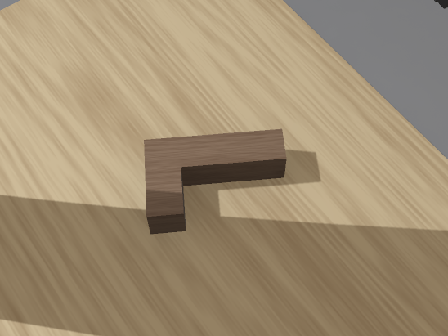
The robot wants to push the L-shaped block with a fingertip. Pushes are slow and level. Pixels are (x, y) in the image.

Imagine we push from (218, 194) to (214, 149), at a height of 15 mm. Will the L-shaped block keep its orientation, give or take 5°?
No.
